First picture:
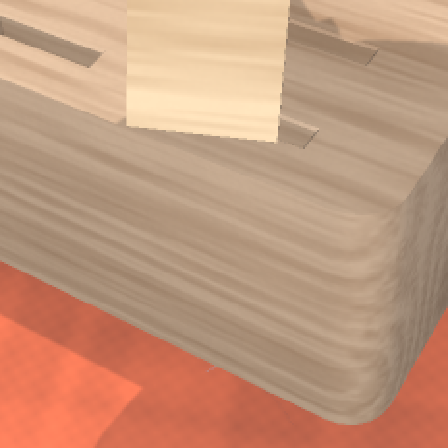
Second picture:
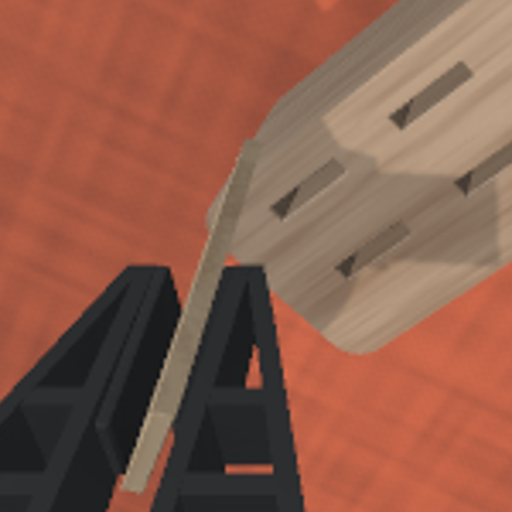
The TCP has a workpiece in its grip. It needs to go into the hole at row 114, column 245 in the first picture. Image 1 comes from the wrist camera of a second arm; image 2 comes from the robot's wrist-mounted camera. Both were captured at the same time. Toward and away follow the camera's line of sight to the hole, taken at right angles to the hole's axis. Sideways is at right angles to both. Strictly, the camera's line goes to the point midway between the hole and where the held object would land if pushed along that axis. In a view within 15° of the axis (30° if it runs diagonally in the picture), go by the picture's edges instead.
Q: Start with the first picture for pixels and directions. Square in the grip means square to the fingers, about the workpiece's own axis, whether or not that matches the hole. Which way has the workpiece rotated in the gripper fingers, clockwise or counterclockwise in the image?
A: Clockwise

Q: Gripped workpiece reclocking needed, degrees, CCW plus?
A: +24°

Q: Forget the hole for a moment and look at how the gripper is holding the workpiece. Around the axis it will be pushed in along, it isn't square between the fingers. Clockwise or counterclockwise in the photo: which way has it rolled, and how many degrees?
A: clockwise, 24 degrees

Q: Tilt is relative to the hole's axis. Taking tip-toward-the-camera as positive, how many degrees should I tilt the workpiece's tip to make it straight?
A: -8 degrees

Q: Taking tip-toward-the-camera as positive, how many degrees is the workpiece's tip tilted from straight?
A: 8 degrees

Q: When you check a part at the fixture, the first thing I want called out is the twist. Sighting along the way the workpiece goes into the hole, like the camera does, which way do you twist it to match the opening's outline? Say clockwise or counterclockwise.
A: clockwise

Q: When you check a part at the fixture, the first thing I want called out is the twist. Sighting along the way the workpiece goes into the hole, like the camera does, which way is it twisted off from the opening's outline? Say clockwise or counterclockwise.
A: counterclockwise

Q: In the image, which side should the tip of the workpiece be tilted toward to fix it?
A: Right

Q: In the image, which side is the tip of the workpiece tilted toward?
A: Left

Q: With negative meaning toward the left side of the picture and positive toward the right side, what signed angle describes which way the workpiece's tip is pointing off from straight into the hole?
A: -5°

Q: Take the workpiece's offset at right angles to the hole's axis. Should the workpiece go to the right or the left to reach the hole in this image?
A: The right

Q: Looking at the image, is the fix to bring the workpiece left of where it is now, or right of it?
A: The fix is to bring it right.

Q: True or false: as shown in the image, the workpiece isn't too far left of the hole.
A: False

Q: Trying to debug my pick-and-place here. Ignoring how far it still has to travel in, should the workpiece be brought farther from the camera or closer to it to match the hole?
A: Farther
